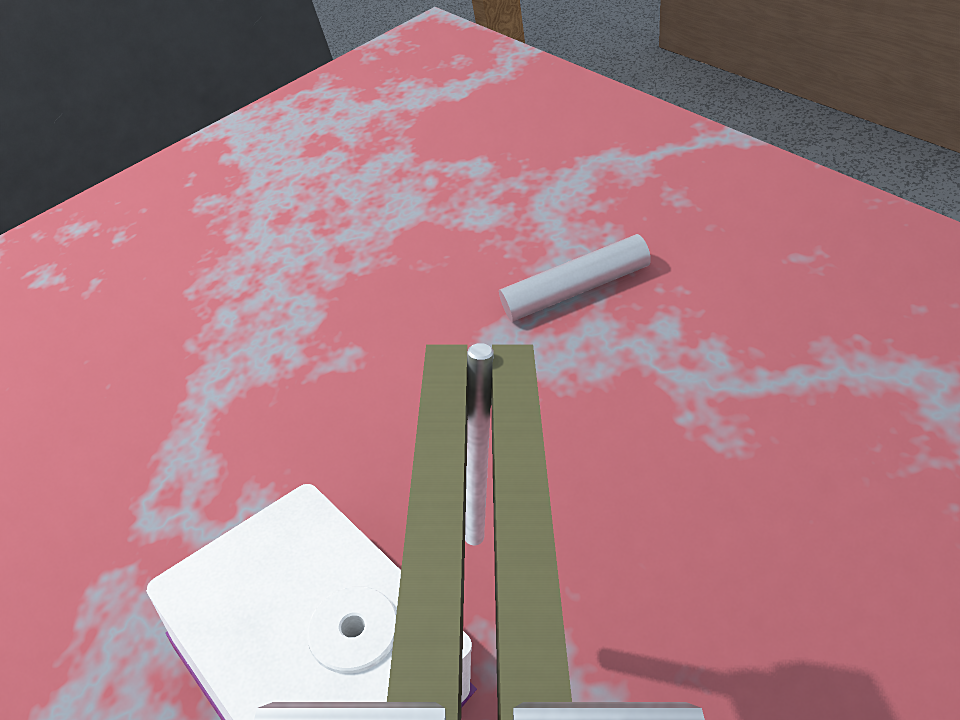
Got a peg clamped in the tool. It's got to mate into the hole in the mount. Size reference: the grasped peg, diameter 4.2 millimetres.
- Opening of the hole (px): (352, 625)
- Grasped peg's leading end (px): (474, 537)
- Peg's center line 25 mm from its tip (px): (477, 456)
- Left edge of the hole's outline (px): (340, 626)
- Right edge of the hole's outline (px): (364, 623)
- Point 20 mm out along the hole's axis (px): (342, 571)
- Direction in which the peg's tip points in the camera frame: [-0.03, 0.78, 0.63]
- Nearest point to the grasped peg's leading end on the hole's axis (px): (344, 578)
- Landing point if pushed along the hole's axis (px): (472, 584)
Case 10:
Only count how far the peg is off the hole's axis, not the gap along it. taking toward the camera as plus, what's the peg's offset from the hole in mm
-6 mm
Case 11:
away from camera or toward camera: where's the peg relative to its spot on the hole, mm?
away from camera, 6 mm
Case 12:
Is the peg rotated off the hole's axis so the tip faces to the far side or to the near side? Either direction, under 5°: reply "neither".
neither
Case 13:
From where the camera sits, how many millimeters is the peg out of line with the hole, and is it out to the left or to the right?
27 mm, to the right
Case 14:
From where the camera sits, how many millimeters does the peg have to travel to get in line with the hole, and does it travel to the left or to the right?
27 mm, to the left
